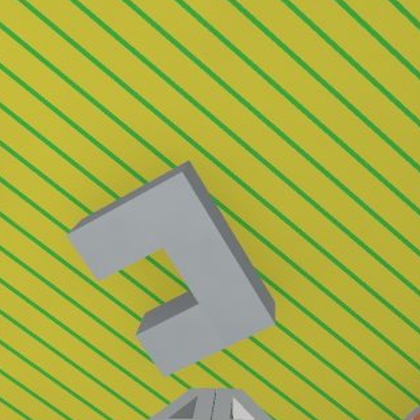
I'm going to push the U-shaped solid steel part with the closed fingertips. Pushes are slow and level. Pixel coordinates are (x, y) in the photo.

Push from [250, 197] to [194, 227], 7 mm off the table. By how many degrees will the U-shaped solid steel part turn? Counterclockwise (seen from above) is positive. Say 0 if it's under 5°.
22
